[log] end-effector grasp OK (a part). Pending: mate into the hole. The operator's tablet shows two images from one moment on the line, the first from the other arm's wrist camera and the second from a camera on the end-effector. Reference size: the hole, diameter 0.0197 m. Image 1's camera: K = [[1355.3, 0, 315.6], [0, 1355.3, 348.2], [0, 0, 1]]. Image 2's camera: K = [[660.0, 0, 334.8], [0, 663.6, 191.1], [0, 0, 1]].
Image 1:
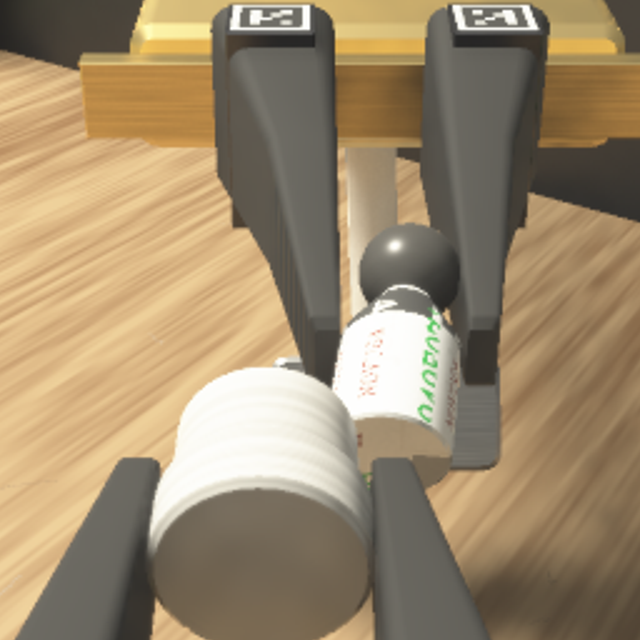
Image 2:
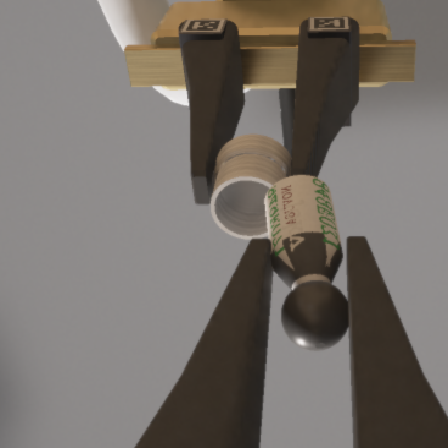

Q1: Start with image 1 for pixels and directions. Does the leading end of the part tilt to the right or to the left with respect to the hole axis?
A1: left
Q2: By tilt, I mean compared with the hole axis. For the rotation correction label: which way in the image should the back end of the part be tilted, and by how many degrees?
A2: Left, 8°
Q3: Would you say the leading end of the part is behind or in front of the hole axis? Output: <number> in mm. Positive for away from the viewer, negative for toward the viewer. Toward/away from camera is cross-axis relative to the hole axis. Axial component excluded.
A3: 12.6
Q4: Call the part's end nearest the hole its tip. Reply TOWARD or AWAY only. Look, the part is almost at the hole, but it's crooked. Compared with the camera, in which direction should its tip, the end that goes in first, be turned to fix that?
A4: TOWARD
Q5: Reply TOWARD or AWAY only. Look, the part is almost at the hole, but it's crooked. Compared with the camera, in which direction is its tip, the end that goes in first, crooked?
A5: AWAY
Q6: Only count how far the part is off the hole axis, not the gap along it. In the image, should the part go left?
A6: Yes
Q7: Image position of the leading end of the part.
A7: (386, 457)
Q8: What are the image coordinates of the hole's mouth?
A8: (267, 442)
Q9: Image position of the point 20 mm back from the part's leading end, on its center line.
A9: (399, 352)
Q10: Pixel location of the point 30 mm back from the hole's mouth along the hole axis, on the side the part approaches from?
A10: (273, 317)
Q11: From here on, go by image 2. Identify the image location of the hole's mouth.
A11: (248, 208)
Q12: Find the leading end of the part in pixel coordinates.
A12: (298, 197)
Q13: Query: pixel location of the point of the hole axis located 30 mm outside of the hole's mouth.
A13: (236, 275)
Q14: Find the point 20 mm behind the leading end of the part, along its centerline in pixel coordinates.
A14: (306, 256)
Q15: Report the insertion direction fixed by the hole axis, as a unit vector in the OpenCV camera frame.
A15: [-0.01, -0.54, 0.84]
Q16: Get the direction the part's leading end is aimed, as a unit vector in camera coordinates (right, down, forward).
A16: [-0.15, -0.72, 0.68]
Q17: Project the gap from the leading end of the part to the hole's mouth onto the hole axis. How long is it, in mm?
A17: 13.5 mm
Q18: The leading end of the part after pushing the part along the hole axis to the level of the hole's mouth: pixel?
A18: (299, 171)
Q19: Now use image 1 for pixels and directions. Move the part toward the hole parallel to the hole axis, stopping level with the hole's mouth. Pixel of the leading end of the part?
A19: (391, 520)
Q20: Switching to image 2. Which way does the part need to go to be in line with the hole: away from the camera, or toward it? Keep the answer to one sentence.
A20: It needs to go away from the camera.
